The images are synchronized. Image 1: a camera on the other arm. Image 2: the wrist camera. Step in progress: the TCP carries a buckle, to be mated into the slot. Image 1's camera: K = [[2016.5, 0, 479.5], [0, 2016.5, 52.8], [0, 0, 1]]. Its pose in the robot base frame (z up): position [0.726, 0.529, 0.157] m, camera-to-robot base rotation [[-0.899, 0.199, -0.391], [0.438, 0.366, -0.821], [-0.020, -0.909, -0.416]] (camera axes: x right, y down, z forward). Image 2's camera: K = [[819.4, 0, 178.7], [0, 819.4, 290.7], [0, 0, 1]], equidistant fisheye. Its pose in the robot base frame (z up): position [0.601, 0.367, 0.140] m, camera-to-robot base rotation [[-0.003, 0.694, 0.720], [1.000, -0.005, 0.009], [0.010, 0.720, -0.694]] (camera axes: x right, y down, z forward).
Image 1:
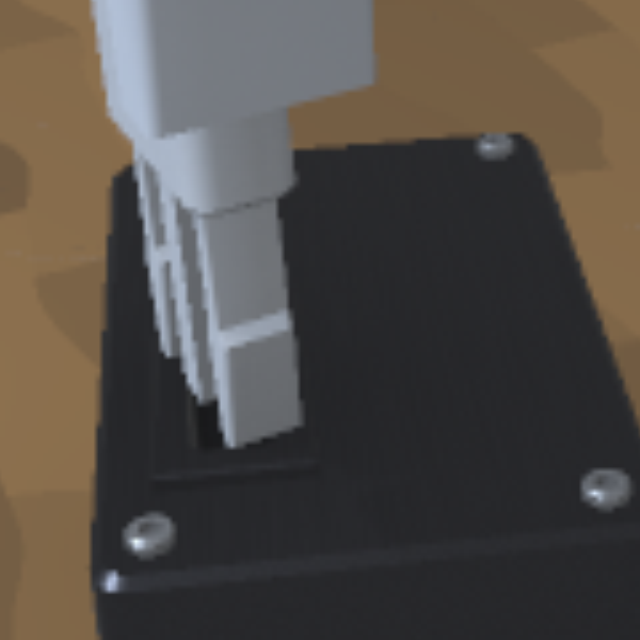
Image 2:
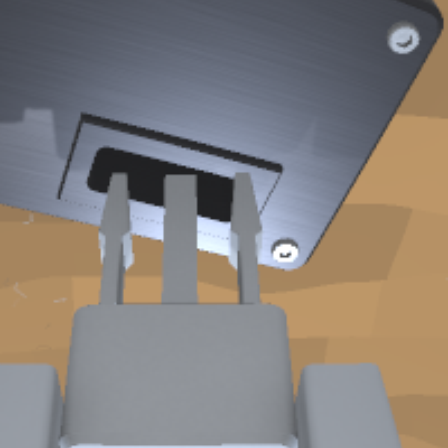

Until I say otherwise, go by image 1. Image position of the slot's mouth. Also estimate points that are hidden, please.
(230, 377)
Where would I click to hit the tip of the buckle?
(229, 385)
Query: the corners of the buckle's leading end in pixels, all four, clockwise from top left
(161, 348), (228, 327), (303, 424), (231, 449)
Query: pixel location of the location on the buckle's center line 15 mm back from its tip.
(212, 252)
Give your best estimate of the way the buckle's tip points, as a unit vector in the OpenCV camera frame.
[0.06, 0.91, 0.42]
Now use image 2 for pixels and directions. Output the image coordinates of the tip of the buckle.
(181, 191)
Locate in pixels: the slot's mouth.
(168, 185)
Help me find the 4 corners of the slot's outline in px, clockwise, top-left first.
(98, 144), (253, 183), (232, 224), (84, 188)
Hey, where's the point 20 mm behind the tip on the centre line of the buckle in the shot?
(180, 292)
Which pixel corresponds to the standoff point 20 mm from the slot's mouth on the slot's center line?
(168, 282)
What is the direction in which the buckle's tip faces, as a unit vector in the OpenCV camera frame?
[0.01, -0.74, 0.67]
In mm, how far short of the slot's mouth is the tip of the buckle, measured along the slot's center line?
0.4 mm
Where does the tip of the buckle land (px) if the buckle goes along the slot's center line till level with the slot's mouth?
(181, 189)
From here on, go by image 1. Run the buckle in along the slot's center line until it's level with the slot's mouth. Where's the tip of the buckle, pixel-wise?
(230, 389)
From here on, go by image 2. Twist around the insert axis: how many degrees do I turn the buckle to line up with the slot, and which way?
19°, clockwise
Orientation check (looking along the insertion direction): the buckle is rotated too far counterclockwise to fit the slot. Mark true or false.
True
